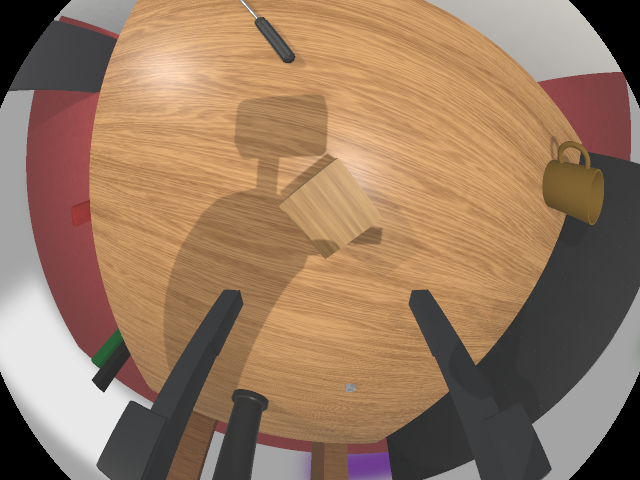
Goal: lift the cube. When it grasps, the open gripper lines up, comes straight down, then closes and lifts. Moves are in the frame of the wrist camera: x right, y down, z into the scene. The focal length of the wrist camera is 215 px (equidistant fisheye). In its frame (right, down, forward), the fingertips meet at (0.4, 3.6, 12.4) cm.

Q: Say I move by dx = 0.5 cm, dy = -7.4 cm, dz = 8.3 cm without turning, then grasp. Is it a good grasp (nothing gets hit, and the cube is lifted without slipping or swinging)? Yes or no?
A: Yes

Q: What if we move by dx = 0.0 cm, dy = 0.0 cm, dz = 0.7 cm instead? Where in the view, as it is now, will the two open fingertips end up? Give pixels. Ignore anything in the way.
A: (245, 294) and (405, 294)

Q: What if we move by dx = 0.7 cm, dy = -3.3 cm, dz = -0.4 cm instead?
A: (249, 245) and (425, 245)

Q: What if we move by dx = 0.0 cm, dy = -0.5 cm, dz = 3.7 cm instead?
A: (257, 278) and (391, 278)

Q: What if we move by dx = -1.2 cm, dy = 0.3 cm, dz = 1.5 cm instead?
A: (233, 295) and (384, 297)
